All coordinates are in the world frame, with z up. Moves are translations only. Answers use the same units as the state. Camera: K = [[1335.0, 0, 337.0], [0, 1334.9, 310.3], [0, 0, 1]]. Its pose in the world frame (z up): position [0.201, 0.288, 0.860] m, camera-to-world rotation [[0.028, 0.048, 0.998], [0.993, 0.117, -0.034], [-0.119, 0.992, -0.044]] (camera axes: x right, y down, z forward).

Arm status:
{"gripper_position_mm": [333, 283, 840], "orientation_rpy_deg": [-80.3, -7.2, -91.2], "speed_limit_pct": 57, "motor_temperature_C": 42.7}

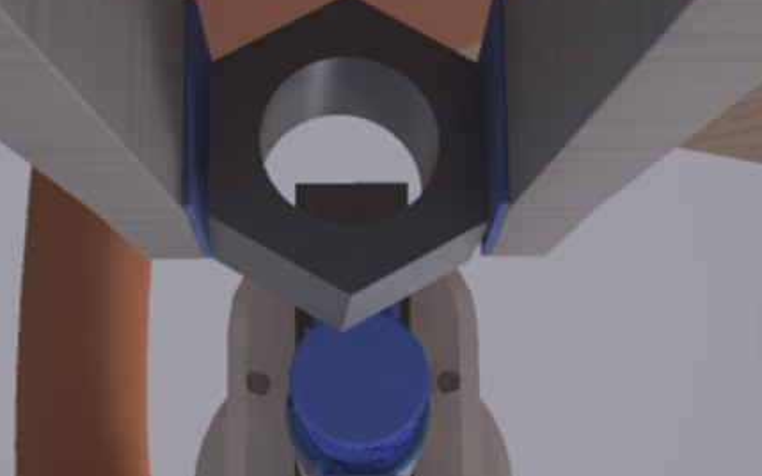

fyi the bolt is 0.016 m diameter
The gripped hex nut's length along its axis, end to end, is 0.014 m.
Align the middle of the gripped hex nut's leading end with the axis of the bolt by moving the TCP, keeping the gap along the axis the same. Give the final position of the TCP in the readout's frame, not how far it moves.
[330, 287, 856]
